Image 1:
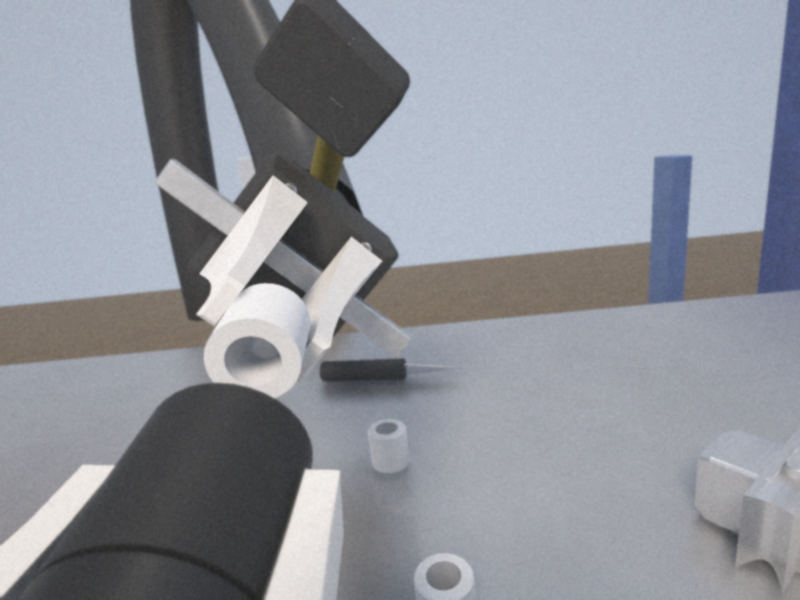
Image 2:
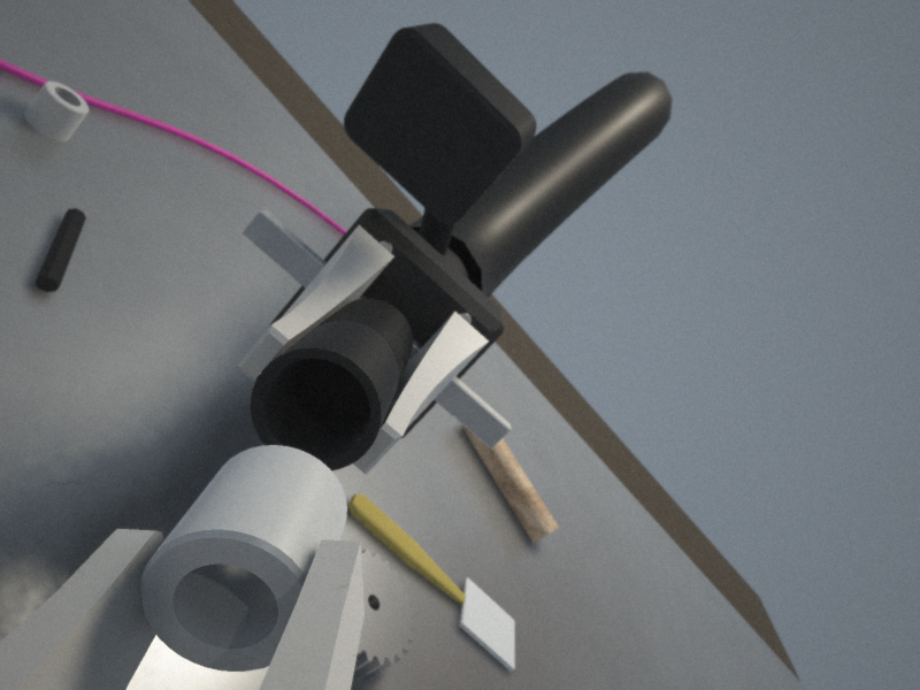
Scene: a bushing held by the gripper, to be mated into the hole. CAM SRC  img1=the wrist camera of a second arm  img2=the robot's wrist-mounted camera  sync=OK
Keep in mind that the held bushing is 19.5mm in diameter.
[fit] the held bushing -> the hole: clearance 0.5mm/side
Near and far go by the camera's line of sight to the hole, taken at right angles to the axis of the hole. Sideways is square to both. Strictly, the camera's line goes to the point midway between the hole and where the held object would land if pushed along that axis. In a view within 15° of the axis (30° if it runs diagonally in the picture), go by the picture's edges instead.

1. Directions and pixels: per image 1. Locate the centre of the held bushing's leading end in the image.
(253, 361)

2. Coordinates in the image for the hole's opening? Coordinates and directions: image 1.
(230, 451)

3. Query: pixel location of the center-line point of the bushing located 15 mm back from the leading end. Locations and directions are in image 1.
(266, 328)

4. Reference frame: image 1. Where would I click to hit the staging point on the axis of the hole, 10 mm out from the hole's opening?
(248, 410)

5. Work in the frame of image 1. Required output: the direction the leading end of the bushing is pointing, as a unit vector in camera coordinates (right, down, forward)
[0.07, 0.39, -0.92]

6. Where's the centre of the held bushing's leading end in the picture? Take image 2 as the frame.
(279, 505)

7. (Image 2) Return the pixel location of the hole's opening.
(315, 411)

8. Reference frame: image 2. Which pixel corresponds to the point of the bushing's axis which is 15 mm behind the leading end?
(240, 578)

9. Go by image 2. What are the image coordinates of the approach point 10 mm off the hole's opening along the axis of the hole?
(299, 432)

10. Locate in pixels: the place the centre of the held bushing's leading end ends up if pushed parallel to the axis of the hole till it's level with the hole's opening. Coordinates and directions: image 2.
(328, 430)

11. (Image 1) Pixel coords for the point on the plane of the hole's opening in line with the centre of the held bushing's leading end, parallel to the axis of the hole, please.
(204, 458)

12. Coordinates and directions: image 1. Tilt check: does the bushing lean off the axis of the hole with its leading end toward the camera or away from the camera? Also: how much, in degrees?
Toward, 3°

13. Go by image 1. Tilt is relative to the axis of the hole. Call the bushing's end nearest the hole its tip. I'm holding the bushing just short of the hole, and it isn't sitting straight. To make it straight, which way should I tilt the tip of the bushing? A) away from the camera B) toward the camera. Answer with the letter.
A

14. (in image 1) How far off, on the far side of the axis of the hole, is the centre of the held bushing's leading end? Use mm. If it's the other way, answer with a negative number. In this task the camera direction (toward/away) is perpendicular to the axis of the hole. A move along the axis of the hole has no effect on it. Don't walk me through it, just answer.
3.1

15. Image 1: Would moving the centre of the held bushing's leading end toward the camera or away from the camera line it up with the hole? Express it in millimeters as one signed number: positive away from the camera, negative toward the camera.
-3.1

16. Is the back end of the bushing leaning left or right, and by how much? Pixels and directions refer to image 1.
Left, 2°

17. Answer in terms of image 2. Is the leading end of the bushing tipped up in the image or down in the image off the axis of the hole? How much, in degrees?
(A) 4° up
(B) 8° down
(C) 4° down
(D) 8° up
A

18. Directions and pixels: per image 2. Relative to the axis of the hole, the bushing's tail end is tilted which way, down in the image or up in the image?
Down

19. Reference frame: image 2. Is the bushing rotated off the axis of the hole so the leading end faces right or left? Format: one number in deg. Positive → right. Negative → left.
-1
